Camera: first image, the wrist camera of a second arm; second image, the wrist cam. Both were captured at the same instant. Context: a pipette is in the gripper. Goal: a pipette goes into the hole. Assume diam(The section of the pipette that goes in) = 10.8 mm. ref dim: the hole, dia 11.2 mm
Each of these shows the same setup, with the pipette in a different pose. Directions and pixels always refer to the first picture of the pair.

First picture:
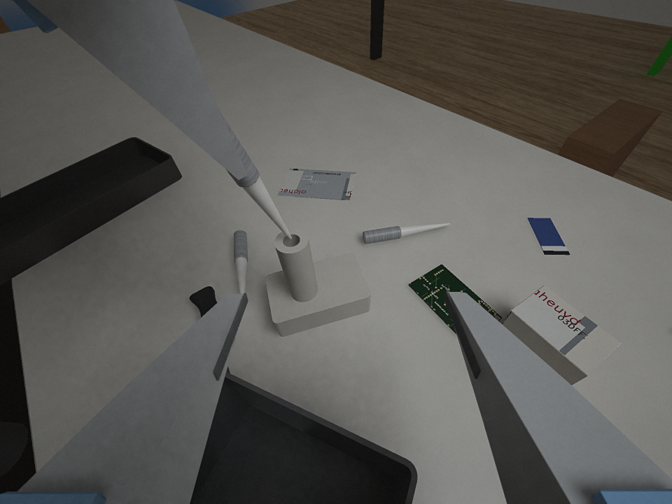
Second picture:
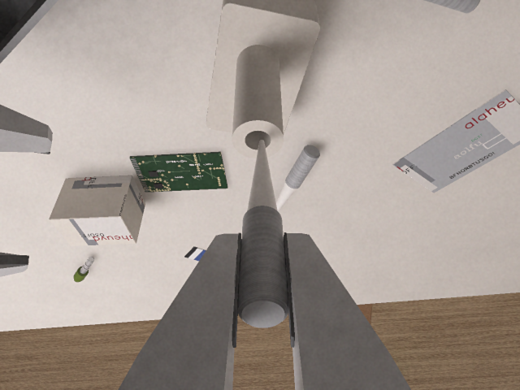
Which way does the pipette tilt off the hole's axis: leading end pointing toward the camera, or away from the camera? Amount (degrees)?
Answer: 3 deg away
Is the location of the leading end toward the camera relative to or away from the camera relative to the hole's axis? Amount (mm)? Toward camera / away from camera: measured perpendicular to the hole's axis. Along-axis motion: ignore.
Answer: 1.6 mm away
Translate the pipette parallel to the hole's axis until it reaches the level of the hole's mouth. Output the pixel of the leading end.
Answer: [290, 238]

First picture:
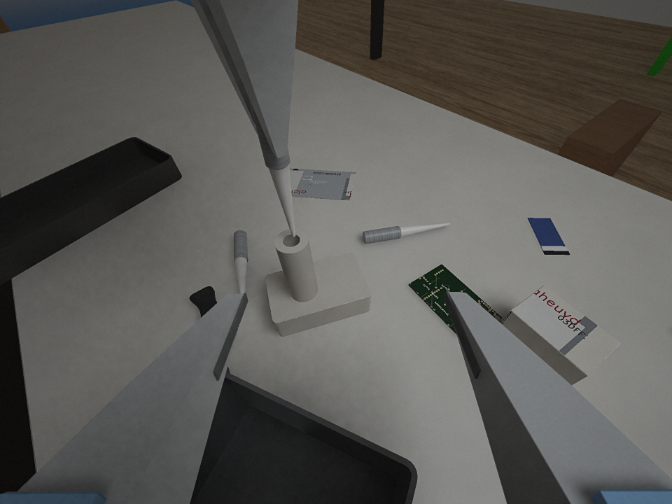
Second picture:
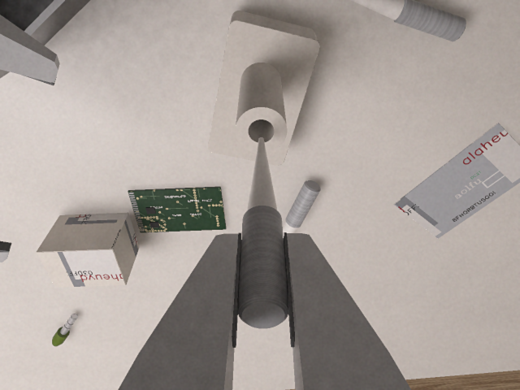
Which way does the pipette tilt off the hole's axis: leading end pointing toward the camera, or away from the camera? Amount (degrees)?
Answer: 0 deg
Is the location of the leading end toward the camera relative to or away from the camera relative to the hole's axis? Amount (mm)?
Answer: 0.6 mm away
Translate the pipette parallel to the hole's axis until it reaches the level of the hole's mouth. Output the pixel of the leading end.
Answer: [294, 239]

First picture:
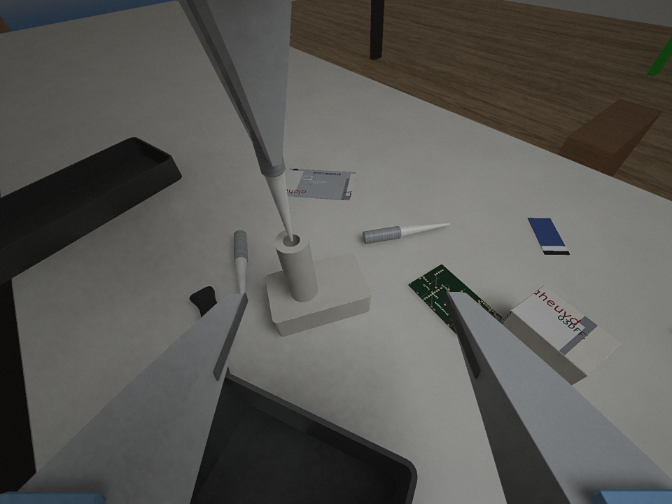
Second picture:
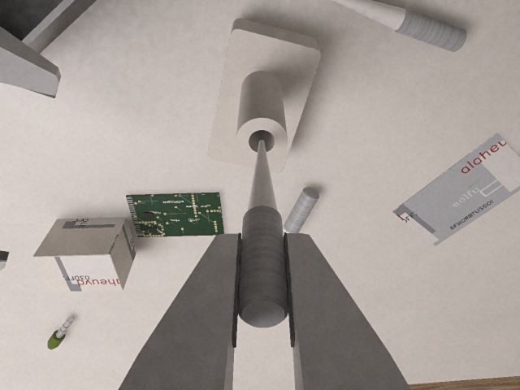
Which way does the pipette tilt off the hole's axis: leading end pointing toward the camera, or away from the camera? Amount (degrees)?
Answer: 0 deg
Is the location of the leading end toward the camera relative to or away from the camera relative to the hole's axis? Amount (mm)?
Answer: 0.0 mm
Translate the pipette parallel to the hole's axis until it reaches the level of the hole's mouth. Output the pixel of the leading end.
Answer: [291, 240]

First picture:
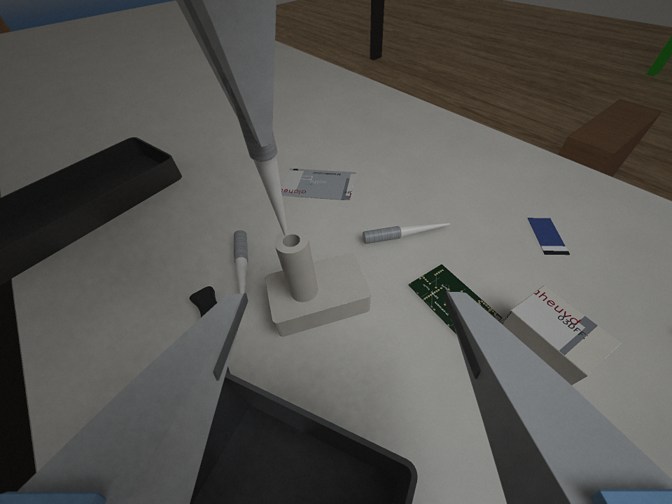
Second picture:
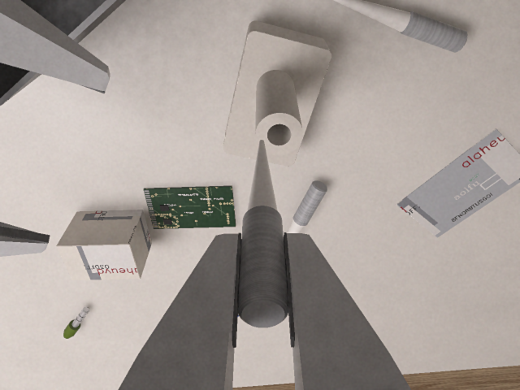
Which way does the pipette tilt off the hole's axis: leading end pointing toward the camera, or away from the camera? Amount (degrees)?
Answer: 0 deg
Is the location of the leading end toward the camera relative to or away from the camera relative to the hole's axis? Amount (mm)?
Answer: 9.1 mm toward
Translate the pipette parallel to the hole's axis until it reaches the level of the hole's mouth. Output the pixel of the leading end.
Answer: [290, 251]

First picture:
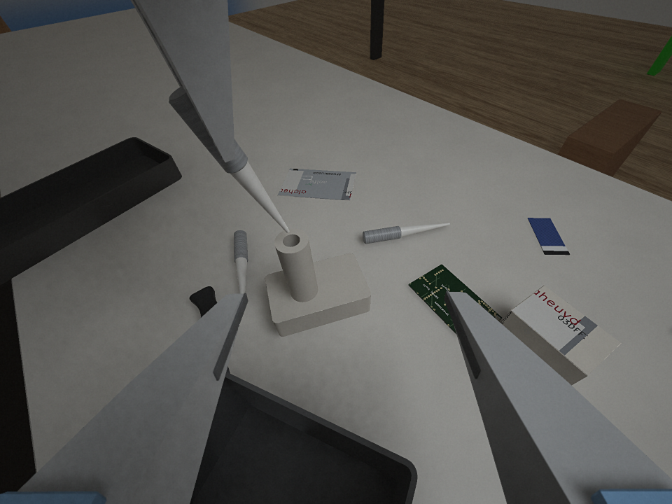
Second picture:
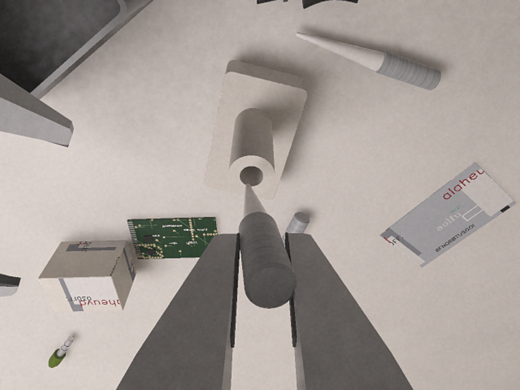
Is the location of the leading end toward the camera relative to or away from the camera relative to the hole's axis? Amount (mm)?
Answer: 1.7 mm toward
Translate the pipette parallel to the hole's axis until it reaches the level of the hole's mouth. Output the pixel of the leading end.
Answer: [290, 242]

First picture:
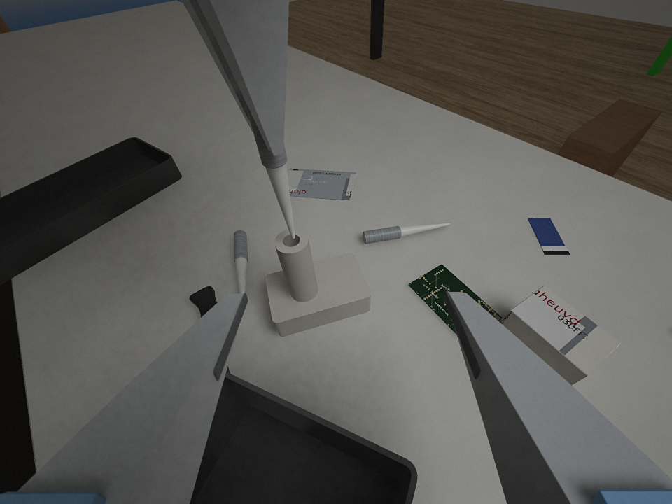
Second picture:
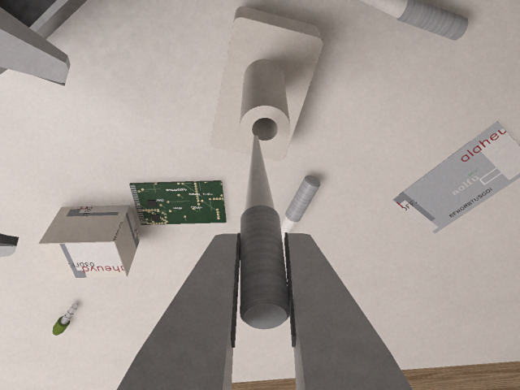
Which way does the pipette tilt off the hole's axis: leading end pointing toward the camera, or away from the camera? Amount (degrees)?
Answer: 2 deg toward
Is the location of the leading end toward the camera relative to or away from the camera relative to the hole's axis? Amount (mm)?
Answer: 3.6 mm toward
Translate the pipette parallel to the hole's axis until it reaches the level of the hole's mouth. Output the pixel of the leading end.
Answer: [294, 243]
